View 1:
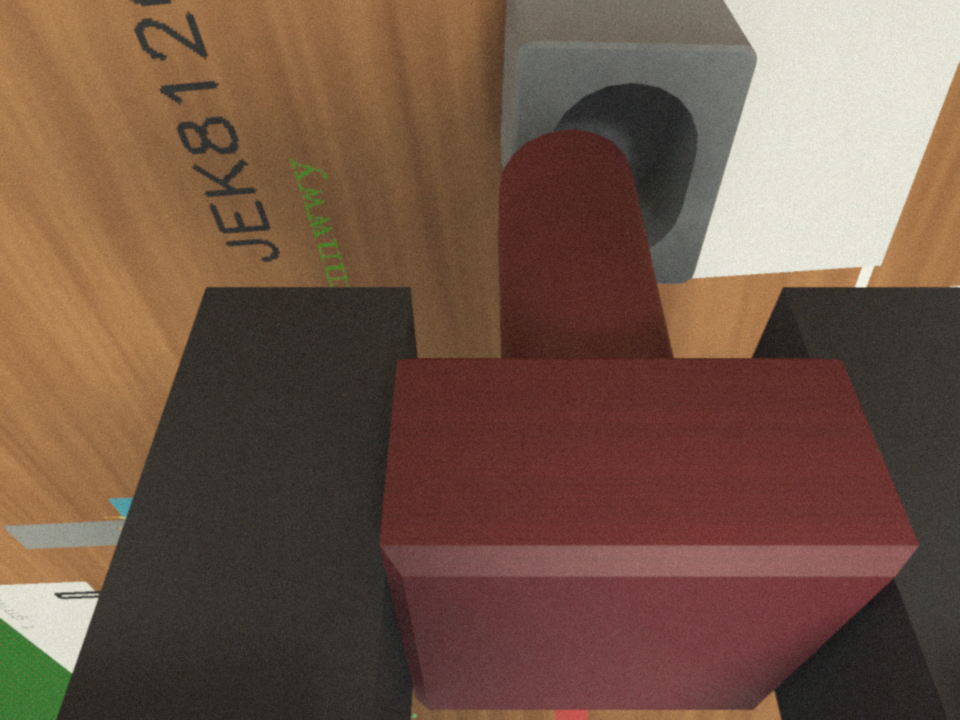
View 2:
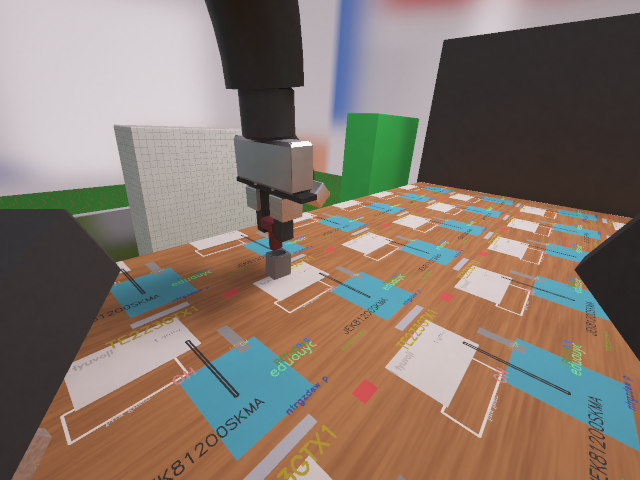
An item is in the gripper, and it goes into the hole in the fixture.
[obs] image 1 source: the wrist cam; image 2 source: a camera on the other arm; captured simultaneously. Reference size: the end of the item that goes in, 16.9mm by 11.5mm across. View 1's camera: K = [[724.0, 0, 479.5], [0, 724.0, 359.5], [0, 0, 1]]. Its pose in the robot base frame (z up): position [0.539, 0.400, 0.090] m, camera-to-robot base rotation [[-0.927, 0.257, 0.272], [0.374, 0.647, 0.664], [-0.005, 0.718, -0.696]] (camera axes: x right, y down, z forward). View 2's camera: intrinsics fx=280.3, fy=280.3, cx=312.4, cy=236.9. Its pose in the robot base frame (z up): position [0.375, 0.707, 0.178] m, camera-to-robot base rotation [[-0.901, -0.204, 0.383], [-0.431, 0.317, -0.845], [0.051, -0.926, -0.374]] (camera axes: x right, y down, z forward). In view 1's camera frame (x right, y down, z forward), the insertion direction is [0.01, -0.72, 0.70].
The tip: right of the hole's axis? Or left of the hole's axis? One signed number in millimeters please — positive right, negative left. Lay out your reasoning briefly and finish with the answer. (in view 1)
Tip at (561, 206), hole at (616, 181)
Gap along the axis ≈ 4.7 mm
Pushed straight in, it lands at (558, 178)
Its miss has a component of 57.1 px left
Scale that way ≈ 10.73 px/mm
Offset = 57.1 / 10.73 = 5.3 mm
Final answer: -5.3
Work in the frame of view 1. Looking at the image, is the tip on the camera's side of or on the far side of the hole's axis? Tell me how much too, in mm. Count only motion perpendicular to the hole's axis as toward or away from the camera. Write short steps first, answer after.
View 1: tip at (561, 206), hole at (616, 181)
View 2: tip at (275, 247), hole at (278, 252)
Let g be the gap along the axis, d the offset away from view 1's camera, and s the offset to the right in view 1
s ≈ -5.3 mm
In view 1 it looks 0.9 mm out along the axis: 0.55 g + 0.83 d + 0.06 s = 0.9
In view 2 it looks 6.2 mm out along the axis: 0.9 g - 0.33 d - 0.27 s = 6.2
Solving: g = 4.7 mm, d = -1.6 mm
Final answer: 1.6 mm to the camera's side
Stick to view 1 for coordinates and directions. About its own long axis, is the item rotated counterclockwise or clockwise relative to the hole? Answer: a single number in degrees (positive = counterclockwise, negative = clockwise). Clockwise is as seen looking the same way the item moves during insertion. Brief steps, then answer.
Across its tip, its midline runs from (507, 206) to (616, 206)
Matched to the hole, that would run from (507, 206) to (616, 207)
So it's rolled about 1° counterclockwise
Final answer: 1
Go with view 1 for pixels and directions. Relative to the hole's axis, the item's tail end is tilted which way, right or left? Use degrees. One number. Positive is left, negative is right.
1
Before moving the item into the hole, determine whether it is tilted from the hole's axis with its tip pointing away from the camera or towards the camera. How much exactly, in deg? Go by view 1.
4° towards
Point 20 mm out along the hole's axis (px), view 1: (650, 324)
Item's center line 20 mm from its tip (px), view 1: (581, 380)
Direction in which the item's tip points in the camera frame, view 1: [0.00, -0.77, 0.64]
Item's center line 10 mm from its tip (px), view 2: (275, 240)
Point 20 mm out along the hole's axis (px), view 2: (278, 237)
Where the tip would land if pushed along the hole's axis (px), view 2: (275, 251)
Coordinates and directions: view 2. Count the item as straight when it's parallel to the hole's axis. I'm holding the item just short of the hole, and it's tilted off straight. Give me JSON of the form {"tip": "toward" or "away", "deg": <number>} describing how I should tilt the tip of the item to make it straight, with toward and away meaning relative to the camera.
{"tip": "toward", "deg": 3}
